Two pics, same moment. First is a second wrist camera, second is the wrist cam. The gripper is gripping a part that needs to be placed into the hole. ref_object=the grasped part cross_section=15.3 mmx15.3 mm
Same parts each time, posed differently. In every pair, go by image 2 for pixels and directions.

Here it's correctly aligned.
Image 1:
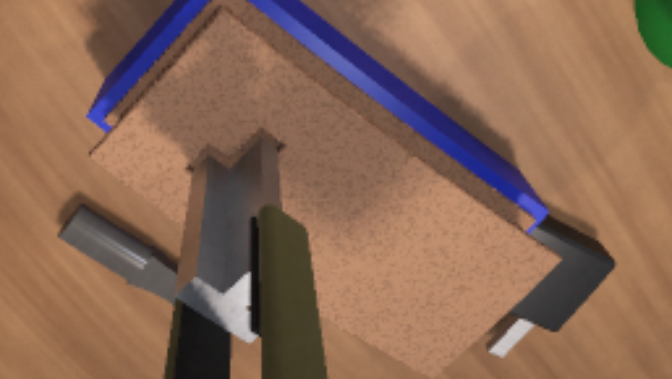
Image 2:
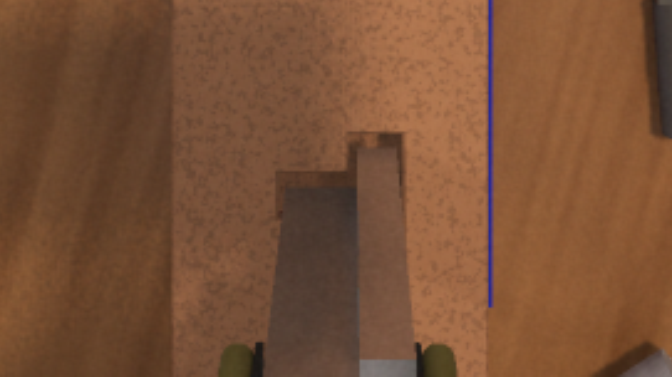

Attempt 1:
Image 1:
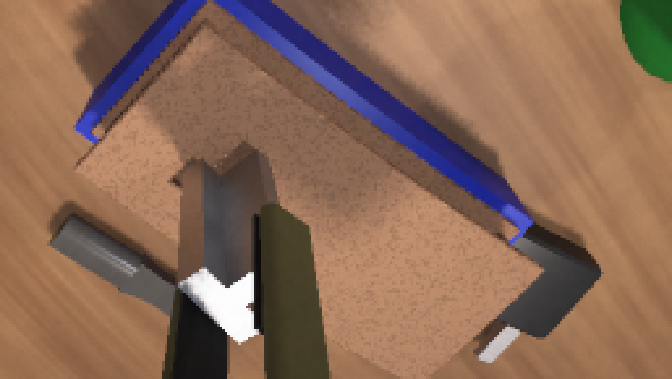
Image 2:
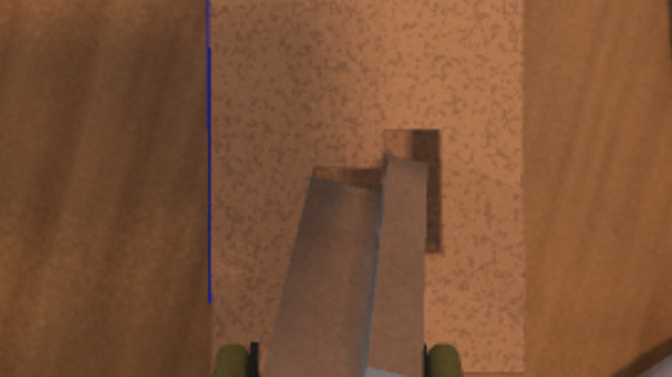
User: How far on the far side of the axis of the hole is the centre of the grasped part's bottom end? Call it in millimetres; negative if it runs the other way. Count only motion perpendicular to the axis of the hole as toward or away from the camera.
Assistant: 0

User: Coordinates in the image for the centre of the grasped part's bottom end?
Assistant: (362, 204)

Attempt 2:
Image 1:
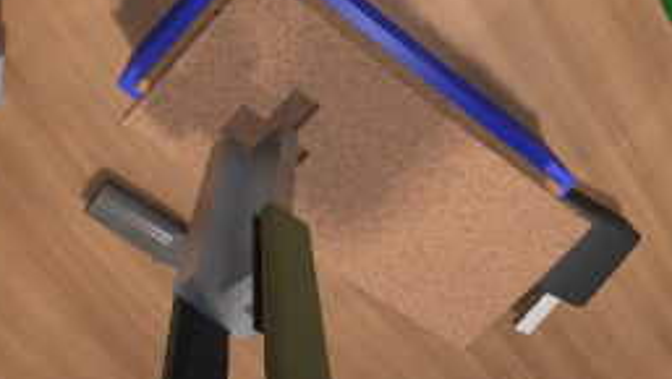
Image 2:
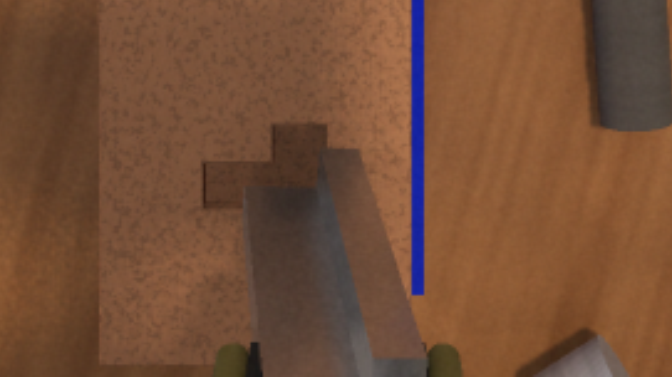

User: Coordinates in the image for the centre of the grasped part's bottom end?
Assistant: (298, 203)

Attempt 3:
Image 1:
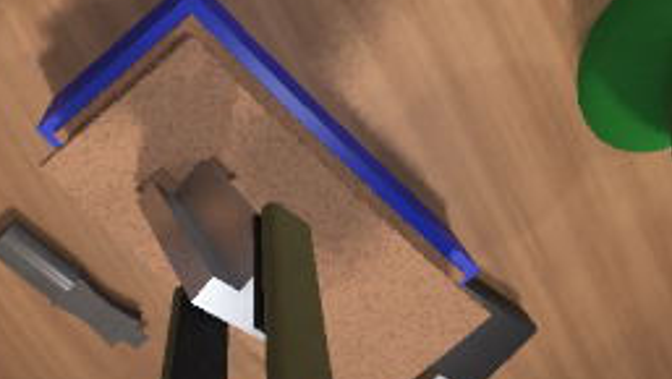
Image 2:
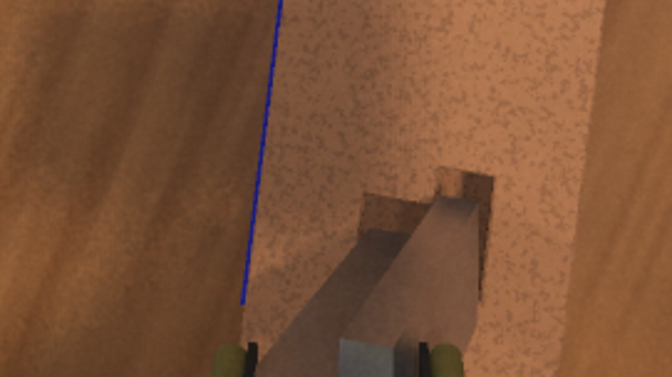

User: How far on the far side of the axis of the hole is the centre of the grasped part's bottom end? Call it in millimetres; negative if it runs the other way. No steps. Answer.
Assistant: +2

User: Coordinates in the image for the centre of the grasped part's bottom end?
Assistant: (422, 253)

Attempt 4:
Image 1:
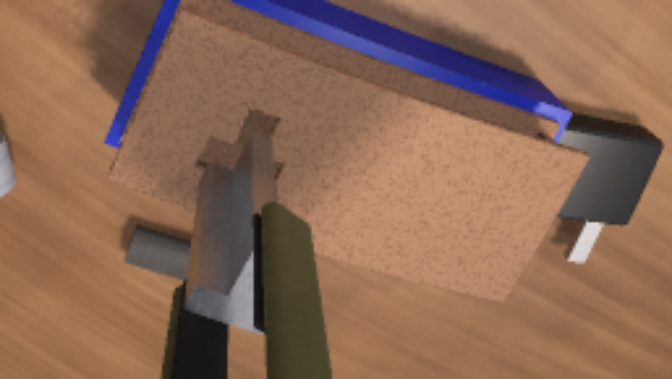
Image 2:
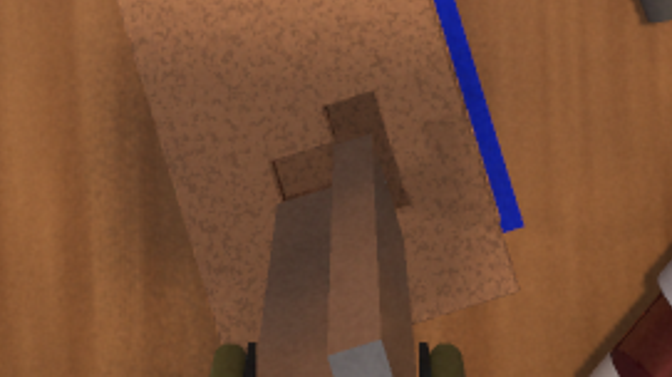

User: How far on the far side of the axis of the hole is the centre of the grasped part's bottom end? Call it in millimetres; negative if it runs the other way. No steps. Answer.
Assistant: 0

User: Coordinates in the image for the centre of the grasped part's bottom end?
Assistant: (334, 203)
